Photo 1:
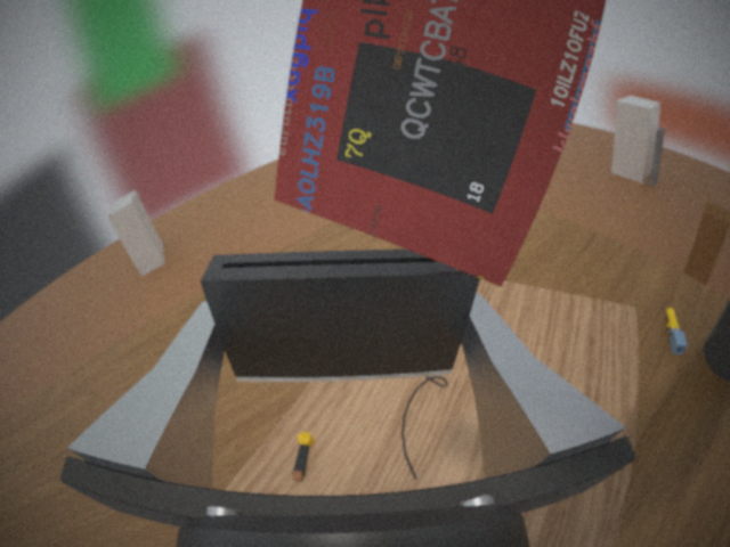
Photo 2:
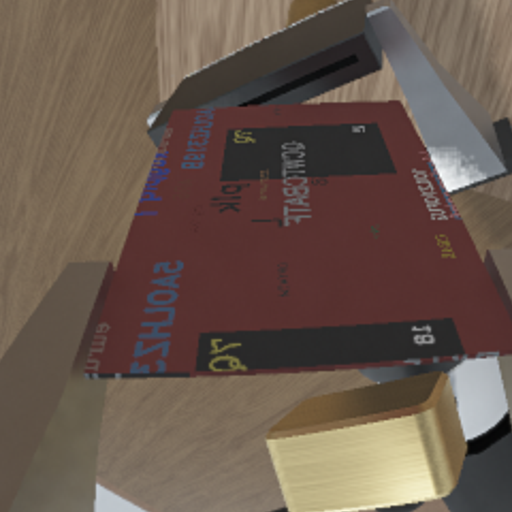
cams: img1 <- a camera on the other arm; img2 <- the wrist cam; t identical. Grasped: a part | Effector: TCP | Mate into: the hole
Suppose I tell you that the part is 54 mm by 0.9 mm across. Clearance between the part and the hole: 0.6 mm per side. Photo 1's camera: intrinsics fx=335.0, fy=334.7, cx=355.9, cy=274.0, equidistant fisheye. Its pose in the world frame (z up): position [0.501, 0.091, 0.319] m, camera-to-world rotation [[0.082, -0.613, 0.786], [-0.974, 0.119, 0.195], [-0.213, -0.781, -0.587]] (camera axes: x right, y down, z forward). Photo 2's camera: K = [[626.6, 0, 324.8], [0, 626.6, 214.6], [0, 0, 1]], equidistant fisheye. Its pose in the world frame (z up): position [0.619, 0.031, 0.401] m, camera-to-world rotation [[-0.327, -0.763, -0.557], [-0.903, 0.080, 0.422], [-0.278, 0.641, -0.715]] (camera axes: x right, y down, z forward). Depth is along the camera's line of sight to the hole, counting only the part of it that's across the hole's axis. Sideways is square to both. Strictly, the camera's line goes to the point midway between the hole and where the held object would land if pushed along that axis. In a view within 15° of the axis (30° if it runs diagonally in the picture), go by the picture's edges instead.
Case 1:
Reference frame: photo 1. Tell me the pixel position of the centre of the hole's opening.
[340, 261]
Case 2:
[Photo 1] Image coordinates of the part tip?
[381, 238]
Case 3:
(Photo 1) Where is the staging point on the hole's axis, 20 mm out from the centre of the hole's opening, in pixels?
[338, 177]
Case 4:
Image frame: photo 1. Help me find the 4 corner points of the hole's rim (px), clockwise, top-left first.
[224, 263], [456, 256], [458, 261], [222, 268]
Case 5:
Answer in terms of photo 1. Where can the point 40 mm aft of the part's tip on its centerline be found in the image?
[431, 45]
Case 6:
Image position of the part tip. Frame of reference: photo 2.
[286, 105]
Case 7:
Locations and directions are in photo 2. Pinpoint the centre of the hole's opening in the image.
[256, 101]
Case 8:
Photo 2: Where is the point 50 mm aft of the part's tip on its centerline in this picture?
[294, 214]
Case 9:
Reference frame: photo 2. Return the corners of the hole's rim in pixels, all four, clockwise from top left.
[166, 138], [354, 54], [358, 61], [171, 145]
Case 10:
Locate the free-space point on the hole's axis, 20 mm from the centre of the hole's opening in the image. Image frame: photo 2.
[240, 140]
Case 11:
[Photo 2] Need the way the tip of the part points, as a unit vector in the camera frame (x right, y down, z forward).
[-0.08, -0.51, 0.86]
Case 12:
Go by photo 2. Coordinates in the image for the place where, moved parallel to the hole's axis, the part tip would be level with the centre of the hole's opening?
[290, 93]
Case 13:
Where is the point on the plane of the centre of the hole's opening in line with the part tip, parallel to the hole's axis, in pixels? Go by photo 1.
[380, 265]
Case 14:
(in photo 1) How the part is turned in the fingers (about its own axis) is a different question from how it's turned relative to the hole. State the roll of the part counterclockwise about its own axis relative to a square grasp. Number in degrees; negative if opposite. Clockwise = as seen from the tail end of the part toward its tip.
0.3
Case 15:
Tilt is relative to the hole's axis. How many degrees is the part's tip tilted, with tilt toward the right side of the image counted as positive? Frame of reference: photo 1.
-10.7°
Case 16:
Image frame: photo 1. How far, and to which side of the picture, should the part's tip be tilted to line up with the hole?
10.7° to the right
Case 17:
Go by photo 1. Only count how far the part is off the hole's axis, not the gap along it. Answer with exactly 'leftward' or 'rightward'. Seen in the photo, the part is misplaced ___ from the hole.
rightward
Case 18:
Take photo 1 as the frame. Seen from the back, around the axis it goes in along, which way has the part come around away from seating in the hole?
Clockwise
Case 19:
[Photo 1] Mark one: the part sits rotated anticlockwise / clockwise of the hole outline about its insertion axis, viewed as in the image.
clockwise
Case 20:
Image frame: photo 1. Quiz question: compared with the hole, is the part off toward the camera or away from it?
Toward it
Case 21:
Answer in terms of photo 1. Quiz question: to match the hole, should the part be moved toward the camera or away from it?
Away from it
